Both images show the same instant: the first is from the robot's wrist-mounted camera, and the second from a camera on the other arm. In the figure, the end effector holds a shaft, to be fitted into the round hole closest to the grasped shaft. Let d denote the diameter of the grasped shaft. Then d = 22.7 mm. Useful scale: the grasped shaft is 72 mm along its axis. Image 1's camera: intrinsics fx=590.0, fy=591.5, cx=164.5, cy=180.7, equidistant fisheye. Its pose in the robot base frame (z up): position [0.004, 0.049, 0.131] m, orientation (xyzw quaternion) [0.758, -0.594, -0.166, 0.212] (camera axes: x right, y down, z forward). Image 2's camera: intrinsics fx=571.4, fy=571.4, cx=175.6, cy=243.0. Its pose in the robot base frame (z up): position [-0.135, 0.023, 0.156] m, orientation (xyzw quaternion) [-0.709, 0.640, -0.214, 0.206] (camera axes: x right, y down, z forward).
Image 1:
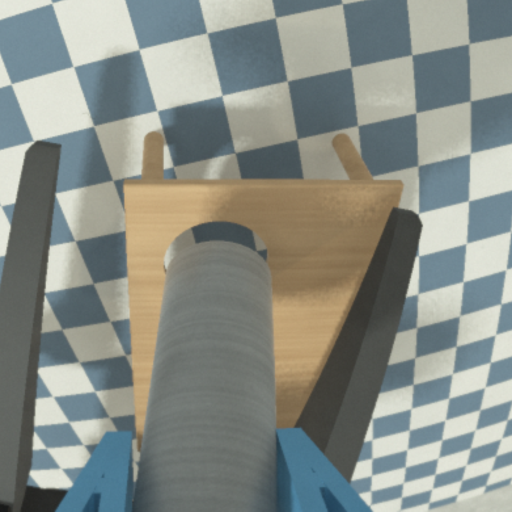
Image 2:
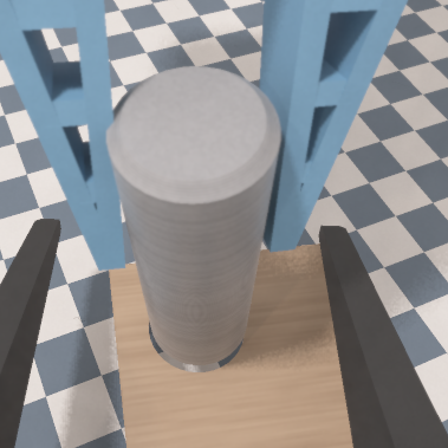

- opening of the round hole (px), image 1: (216, 264)
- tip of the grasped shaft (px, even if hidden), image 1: (218, 273)
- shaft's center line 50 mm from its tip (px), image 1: (206, 489)
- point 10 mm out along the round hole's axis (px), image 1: (219, 294)
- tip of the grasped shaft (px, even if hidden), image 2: (198, 321)
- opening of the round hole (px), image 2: (196, 326)
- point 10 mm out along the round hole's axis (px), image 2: (199, 307)
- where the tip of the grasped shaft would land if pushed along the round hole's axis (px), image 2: (197, 326)
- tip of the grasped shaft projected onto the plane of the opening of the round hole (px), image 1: (217, 264)

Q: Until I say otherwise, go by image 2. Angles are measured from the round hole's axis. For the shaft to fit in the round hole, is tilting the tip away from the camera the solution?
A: No

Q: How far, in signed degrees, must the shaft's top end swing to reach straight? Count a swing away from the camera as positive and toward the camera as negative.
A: +7°

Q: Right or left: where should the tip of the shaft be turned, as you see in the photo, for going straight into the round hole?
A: left

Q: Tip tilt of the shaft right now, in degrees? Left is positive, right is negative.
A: -4°

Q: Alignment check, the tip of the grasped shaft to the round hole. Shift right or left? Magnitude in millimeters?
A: 0 mm
